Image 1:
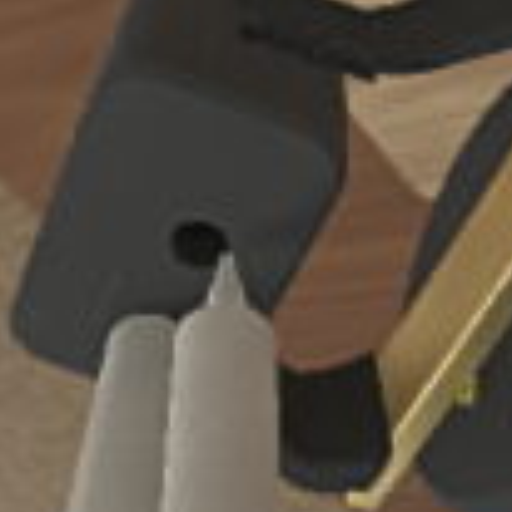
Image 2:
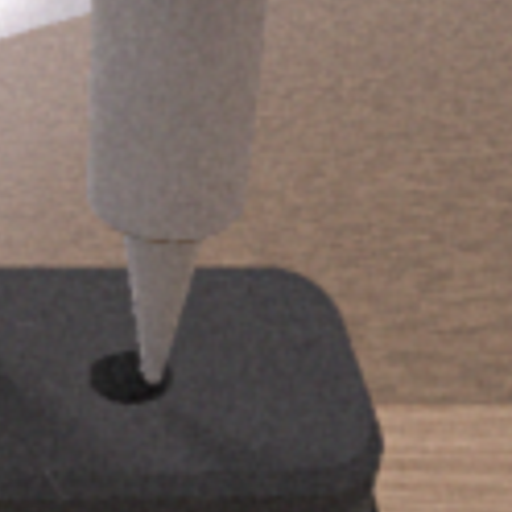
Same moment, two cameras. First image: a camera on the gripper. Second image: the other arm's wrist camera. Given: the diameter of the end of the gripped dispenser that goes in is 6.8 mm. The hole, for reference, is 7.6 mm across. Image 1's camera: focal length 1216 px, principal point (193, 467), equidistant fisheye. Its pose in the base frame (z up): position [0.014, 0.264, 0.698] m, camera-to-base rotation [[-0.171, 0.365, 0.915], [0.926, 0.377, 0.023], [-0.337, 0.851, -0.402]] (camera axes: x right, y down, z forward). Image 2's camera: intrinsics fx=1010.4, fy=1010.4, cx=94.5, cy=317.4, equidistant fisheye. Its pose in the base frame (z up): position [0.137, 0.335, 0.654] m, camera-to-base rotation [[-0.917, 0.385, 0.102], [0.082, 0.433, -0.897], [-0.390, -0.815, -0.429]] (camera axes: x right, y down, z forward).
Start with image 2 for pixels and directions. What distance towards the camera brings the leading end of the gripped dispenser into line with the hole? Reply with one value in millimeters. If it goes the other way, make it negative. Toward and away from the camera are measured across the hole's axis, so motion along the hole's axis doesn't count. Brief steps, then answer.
Image 2: leading end at (152, 376), hole at (130, 377)
Image 1: leading end at (227, 257), hole at (198, 244)
Let g be the gap along the axis, d the offset away from image 2's camera, and s the offset to the right in image 2
s ≈ 1.9 mm
In image 2 it looks 0.1 mm out along the axis: 0.79 g + 0.62 d - 0.01 s = 0.1
In image 1 it looks 3.9 mm across the axis (right is positive): -0.96 d + 0.29 s = 3.9
Solving: g = 2.9 mm, d = -3.5 mm
So: -3.5
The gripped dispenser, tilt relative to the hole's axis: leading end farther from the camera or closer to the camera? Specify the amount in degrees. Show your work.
Leading end at (152, 376)
30 mm back along its center line: (177, 41)
If it were straight, that would be at (164, 32)
The difference has a component of 7.8 px closer to the camera
At about 4.71 px/mm, that's 7.8 / 4.71 = 1.7 mm
Its tail end leans asin(1.7 / 30) = 3° that way, so its leading end points farther from the camera
So: Farther, 3°
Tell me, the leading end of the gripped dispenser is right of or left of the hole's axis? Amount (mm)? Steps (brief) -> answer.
Leading end at (152, 376), hole at (130, 377)
Gap along the axis ≈ 2.9 mm
Pushed straight in, it lands at (151, 402)
Its miss has a component of 21.6 px right
Scale that way ≈ 11.48 px/mm
Offset = 21.6 / 11.48 = 1.9 mm
So: Right, 1.9 mm
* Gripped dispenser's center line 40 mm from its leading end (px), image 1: (221, 479)
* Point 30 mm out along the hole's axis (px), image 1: (173, 396)
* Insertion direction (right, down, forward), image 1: [0.10, -0.70, 0.71]
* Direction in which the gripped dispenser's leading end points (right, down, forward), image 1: [0.04, -0.70, 0.71]
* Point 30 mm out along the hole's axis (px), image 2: (137, 53)
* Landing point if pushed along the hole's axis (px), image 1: (229, 244)
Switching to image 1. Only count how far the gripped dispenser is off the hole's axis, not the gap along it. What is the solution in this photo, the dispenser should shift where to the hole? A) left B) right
A
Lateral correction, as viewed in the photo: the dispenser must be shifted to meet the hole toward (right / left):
Left
